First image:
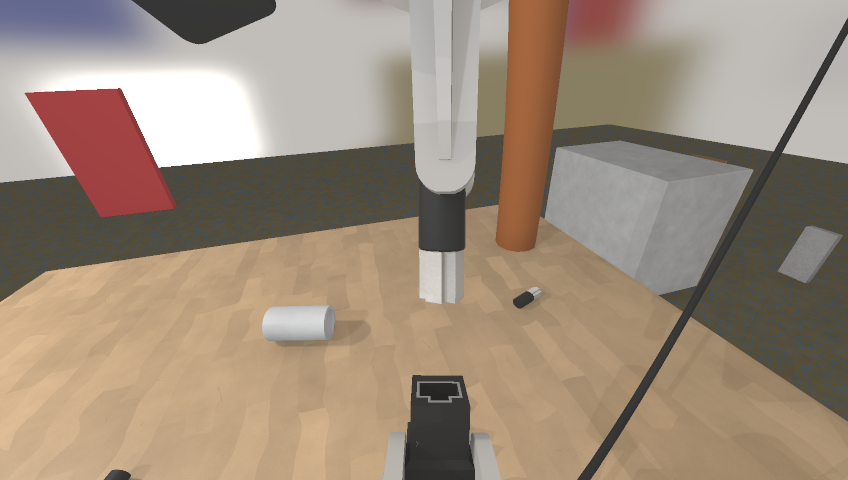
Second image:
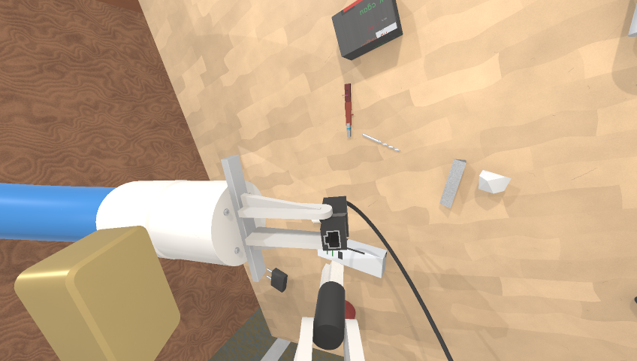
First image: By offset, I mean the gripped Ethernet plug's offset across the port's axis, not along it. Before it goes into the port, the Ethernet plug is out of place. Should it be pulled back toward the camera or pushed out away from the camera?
Pulled back
